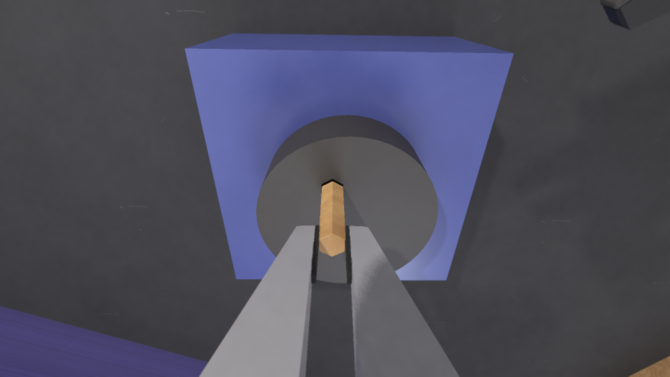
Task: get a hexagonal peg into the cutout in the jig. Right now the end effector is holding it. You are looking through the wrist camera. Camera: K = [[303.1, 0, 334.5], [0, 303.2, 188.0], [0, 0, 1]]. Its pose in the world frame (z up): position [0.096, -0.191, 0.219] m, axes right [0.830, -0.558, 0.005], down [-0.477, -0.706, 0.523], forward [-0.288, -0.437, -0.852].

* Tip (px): (332, 191)
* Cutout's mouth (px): (332, 189)
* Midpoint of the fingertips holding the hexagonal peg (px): (332, 229)
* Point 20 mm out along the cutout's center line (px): (332, 216)
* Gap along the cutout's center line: 1.5 mm
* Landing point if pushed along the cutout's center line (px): (332, 189)
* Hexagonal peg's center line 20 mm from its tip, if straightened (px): (332, 218)
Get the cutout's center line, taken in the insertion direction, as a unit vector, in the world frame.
[0.00, 0.00, -1.00]
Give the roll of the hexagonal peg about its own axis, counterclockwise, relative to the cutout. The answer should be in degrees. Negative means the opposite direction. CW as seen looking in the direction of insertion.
0.0
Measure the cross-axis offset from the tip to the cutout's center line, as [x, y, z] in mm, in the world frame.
[-0.1, 0.0, 0.0]
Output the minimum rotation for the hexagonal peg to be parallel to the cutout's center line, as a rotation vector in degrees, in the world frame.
[0, 0, 0]
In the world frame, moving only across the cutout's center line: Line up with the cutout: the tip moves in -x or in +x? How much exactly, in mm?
0.1 mm -x
